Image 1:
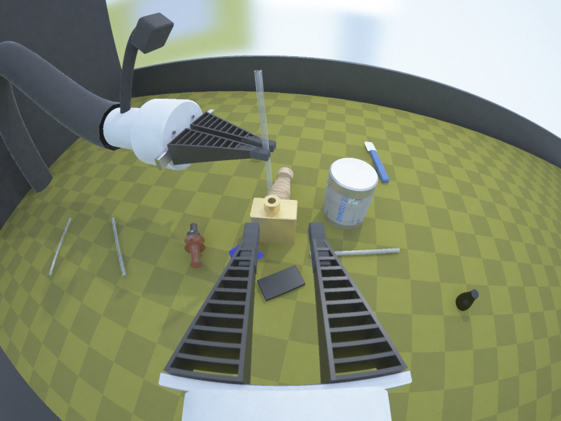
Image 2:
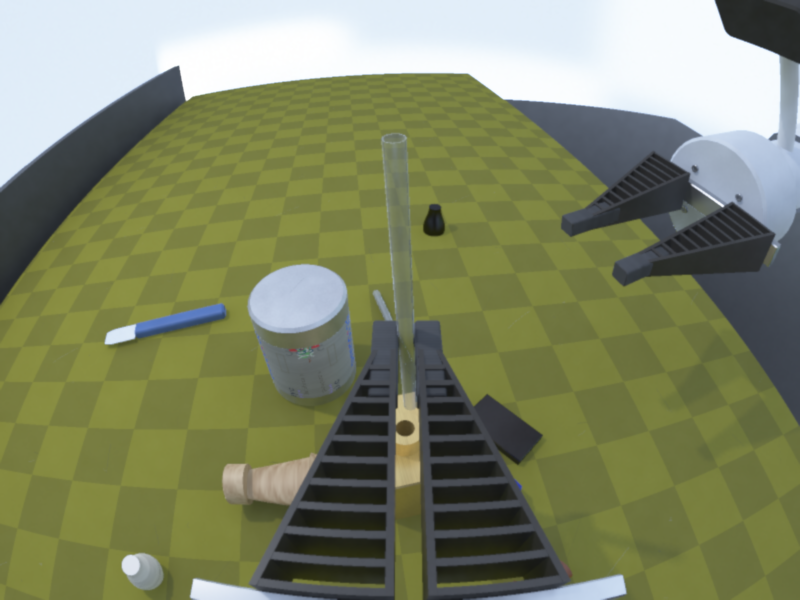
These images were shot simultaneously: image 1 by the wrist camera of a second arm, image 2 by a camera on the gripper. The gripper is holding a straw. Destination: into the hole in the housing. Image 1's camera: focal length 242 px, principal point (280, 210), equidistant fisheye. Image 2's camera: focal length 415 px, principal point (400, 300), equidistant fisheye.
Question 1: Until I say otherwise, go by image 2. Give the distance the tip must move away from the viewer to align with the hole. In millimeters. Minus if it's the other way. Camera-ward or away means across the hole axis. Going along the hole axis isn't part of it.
0
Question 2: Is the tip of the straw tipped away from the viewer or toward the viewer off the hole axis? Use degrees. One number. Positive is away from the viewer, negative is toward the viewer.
4
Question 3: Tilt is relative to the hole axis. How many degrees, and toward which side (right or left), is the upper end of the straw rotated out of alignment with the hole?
3° to the left
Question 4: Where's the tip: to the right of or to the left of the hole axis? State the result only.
Right
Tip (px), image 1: (270, 187)
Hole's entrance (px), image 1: (271, 200)
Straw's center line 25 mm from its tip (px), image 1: (267, 168)
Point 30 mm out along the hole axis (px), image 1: (270, 180)
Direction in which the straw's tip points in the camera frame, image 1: [0.05, 0.71, 0.71]
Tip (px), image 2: (410, 404)
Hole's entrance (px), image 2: (405, 428)
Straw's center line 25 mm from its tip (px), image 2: (408, 373)
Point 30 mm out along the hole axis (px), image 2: (405, 393)
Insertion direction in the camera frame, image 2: [0.00, 0.74, 0.67]
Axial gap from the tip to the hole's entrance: 22 mm
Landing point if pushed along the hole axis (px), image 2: (409, 428)
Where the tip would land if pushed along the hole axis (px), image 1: (270, 201)
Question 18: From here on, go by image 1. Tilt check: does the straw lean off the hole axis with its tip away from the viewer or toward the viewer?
Toward
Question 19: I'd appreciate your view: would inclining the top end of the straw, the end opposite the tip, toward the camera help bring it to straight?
Yes
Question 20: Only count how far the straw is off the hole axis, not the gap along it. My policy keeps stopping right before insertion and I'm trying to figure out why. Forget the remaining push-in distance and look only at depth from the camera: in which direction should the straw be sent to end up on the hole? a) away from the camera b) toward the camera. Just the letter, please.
a
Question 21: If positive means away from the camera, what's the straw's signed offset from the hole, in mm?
-2 mm
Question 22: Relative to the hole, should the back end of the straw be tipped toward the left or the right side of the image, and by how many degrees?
Toward the right side, 2 degrees
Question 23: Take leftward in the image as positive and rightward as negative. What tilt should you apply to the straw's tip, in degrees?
2°
